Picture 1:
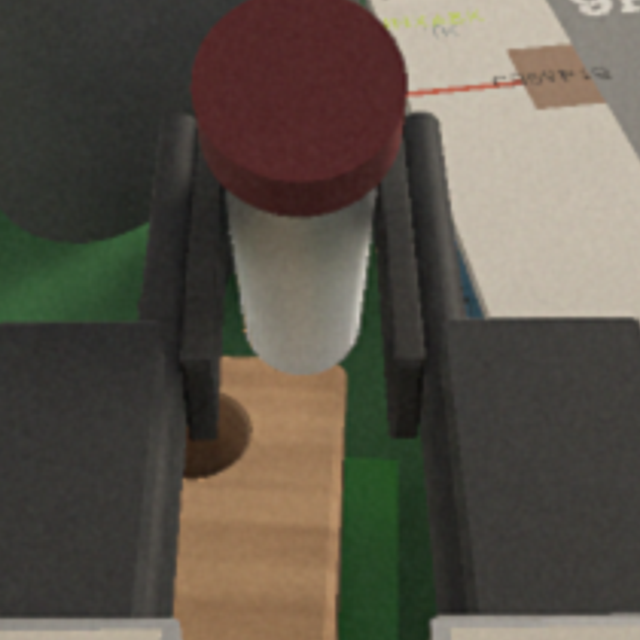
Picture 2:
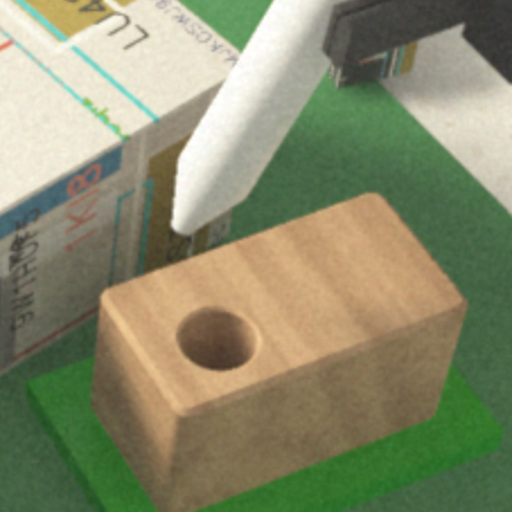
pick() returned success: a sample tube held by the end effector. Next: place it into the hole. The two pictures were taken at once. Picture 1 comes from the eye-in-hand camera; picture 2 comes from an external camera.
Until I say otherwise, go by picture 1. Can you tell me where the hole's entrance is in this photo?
(194, 432)
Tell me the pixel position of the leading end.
(302, 346)
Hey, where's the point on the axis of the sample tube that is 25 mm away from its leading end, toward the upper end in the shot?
(301, 283)
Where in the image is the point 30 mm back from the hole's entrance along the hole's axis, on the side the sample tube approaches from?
(179, 267)
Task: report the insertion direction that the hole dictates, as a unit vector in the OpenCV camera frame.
[0.02, 0.80, 0.61]
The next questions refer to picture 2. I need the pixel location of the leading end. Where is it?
(181, 229)
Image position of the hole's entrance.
(218, 338)
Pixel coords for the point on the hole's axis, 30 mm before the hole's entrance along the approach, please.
(237, 228)
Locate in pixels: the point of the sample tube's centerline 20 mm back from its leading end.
(235, 141)
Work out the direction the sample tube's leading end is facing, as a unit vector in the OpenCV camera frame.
[-0.37, 0.71, 0.60]
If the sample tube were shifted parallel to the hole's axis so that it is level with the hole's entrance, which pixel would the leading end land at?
(173, 286)
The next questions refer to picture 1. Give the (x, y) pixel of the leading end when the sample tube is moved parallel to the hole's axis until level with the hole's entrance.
(302, 429)
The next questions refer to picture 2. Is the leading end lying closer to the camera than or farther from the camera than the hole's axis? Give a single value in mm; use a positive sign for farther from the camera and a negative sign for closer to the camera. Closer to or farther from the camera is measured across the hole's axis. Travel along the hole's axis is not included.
11
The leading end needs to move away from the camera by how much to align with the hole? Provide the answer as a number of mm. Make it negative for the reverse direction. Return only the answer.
-11
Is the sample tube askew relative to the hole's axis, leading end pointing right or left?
left
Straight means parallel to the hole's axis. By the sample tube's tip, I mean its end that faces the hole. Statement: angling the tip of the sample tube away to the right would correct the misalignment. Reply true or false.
true
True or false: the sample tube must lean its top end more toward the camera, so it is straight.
True
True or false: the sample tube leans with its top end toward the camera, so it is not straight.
False
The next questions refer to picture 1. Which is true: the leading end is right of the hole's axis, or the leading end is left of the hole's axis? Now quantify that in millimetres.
14 mm right
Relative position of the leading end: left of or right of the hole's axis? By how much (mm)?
14 mm right
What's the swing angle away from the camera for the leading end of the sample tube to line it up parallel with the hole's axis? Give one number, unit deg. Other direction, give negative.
-27
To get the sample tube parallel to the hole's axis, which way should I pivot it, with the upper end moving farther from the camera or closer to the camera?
farther
